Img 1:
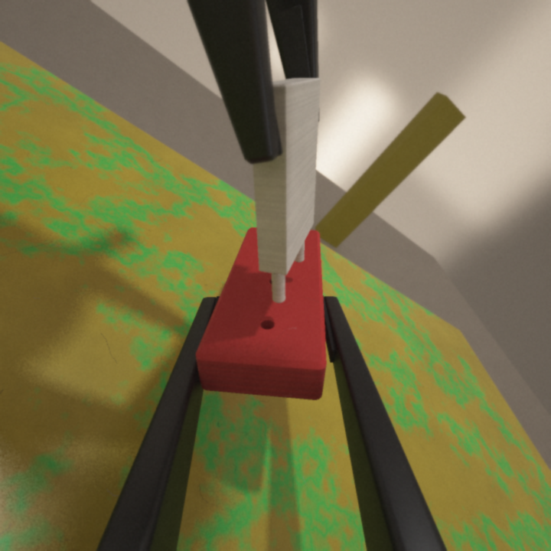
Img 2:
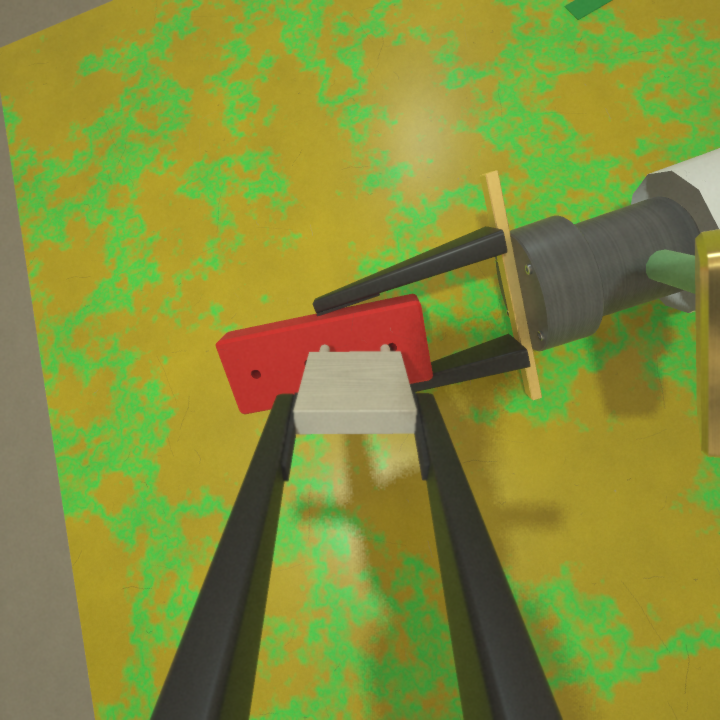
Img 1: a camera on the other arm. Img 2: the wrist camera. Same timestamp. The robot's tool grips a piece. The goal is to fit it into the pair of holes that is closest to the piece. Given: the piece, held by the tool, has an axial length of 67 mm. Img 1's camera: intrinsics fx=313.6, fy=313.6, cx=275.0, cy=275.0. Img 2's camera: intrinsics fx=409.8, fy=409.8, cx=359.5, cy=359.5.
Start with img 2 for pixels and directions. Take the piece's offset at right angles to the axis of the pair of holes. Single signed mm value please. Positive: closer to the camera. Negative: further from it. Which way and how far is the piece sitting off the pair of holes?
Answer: 5.9
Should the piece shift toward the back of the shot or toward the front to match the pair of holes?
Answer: Toward the back
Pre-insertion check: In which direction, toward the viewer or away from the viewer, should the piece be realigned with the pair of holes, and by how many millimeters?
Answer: Away from the viewer, 5.9 mm
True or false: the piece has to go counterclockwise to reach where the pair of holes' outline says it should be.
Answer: True.
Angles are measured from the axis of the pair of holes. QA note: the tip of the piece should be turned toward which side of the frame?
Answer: Right
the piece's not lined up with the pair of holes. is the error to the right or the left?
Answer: to the left
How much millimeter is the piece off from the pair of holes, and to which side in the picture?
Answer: 4.6 mm to the left
